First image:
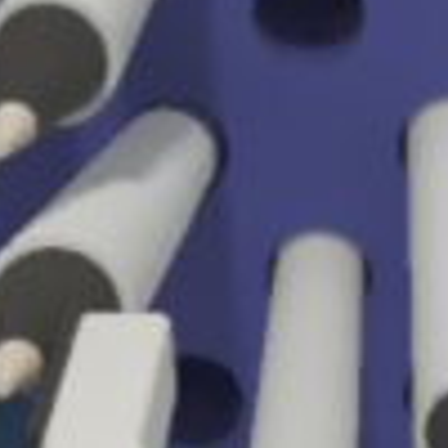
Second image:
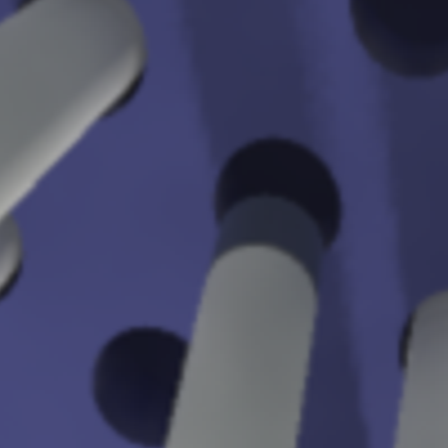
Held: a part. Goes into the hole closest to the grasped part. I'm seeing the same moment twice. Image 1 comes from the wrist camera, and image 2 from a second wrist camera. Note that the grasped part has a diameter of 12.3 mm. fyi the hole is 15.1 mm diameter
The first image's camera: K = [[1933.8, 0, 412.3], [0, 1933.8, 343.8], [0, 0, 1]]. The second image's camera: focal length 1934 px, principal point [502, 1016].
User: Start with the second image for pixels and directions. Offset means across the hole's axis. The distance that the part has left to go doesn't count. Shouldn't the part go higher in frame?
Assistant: Yes
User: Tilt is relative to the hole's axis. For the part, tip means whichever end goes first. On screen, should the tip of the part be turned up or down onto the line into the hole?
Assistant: down
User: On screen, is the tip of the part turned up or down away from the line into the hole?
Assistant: up
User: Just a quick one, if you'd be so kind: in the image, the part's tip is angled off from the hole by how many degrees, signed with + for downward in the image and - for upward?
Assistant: -12°
